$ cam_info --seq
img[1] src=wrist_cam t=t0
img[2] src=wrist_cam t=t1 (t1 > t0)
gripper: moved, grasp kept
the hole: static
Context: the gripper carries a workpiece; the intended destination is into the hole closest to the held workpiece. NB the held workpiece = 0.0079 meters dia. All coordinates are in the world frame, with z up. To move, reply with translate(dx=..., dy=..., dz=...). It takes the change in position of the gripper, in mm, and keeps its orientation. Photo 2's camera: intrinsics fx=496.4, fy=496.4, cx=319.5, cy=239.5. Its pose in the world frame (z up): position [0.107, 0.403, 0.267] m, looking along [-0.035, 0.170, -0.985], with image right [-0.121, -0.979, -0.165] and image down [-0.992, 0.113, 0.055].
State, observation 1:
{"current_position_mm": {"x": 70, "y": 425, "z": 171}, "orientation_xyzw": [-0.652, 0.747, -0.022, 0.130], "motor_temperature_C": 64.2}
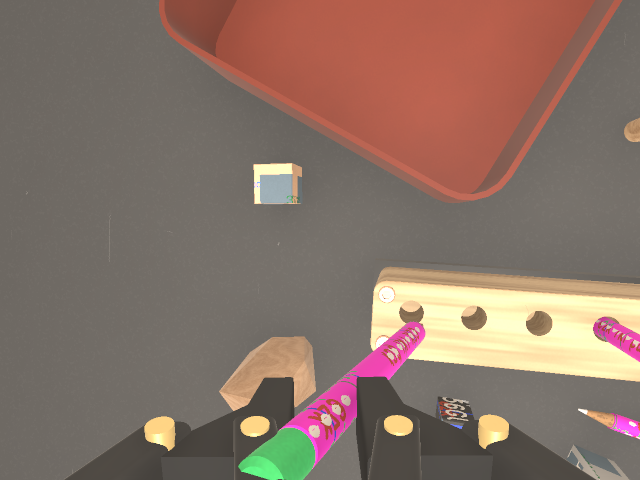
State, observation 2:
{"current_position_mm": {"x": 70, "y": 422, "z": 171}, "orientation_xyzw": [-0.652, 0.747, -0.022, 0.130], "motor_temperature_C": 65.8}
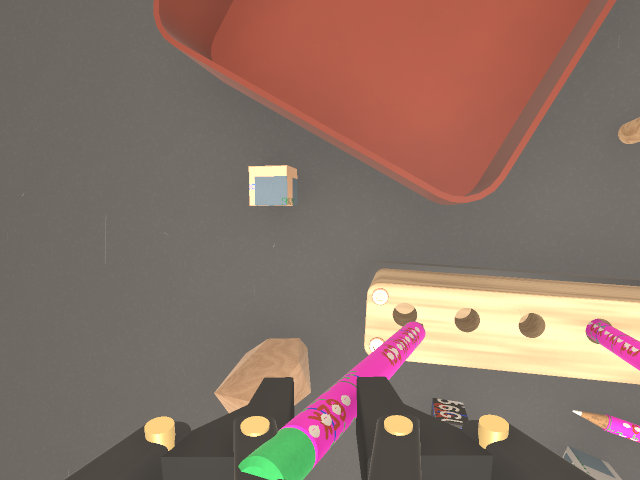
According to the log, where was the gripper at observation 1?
{"x": 70, "y": 425, "z": 171}
